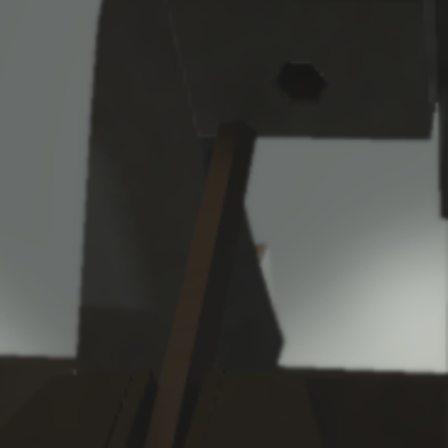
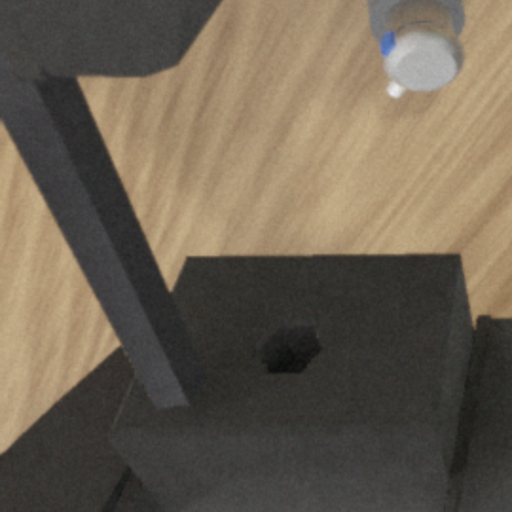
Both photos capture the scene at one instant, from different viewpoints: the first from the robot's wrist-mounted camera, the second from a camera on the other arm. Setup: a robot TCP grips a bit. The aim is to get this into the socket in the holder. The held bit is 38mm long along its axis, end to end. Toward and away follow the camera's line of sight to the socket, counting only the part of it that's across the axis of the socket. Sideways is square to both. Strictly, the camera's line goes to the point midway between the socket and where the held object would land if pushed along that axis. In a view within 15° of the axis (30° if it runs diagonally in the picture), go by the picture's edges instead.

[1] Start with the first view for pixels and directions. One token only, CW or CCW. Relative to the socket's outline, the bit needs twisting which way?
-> CW
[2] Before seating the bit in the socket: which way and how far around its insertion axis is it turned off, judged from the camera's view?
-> counterclockwise 11.4°
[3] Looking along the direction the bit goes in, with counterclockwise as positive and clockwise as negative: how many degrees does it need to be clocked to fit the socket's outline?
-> -11.4°
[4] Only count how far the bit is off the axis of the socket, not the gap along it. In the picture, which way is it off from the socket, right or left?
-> left
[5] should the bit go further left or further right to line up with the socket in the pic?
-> further right
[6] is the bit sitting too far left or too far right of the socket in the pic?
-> too far left
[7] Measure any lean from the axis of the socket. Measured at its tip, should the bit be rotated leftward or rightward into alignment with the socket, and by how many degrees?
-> Rightward, 4.3°
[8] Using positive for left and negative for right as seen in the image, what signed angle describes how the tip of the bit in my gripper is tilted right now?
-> 4.3°
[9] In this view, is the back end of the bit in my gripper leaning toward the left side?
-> No
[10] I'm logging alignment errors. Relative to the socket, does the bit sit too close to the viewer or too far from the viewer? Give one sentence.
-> It sits too far from the viewer.
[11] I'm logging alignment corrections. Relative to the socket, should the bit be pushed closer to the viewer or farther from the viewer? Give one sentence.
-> It should be pushed closer to the viewer.
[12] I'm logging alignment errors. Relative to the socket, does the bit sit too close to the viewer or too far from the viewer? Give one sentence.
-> It sits too far from the viewer.
